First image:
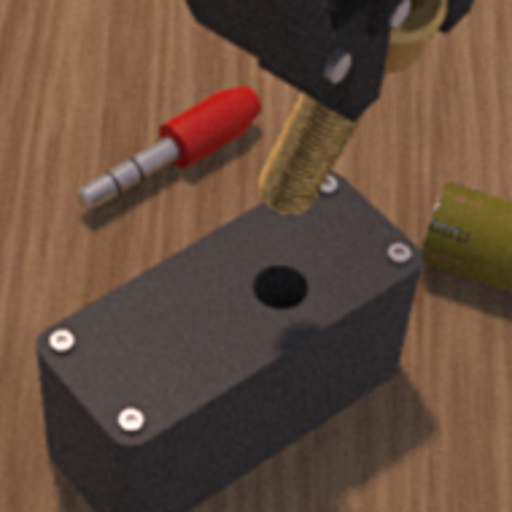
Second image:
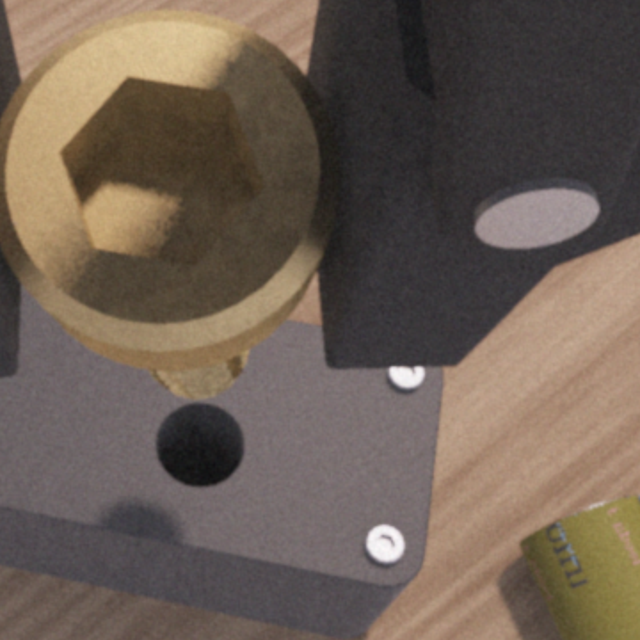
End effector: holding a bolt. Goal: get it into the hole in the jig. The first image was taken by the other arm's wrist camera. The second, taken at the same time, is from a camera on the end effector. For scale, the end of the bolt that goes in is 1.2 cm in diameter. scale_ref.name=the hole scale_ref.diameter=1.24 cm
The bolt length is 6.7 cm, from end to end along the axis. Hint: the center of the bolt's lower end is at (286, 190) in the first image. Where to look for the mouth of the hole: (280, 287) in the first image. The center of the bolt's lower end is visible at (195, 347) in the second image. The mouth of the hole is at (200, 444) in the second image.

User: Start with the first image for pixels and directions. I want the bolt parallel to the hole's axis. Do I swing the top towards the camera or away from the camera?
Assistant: away
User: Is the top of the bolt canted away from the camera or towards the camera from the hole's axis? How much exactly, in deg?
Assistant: 11° towards
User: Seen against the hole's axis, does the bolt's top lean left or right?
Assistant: right
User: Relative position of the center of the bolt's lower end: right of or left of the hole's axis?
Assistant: left
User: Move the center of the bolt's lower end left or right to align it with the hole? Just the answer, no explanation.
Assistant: right
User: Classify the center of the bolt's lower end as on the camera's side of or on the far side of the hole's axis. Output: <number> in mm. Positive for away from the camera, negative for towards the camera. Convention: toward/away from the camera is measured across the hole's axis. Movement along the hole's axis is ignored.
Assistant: -0.4
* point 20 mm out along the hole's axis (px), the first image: (287, 227)
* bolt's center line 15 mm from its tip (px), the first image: (306, 152)
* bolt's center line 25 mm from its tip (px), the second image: (188, 309)
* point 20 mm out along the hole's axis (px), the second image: (202, 391)
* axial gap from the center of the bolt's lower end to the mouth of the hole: 32.0 mm
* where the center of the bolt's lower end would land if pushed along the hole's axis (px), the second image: (193, 440)
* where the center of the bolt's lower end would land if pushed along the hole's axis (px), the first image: (275, 288)
